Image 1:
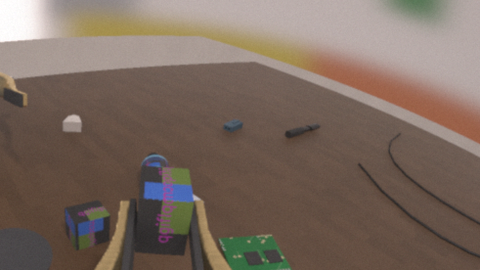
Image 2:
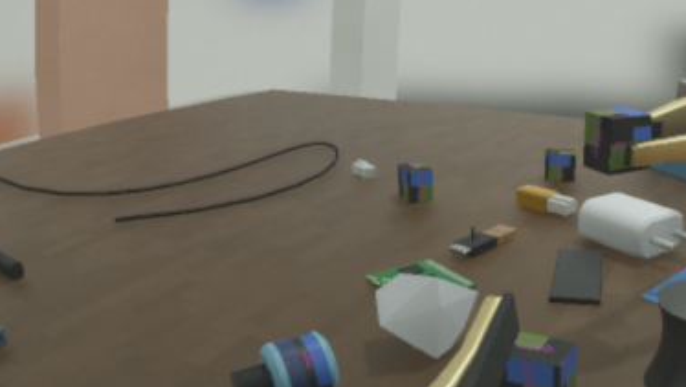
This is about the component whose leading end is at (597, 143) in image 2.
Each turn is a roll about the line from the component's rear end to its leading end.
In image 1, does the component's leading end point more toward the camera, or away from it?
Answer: away
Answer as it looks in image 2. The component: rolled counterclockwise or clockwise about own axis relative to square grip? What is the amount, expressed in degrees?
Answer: counterclockwise, 6°
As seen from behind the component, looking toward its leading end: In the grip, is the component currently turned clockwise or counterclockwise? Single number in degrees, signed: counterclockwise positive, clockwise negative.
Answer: -6
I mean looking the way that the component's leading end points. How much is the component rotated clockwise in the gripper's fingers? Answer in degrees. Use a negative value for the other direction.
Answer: 6
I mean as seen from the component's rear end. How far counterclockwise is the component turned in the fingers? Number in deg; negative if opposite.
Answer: -6
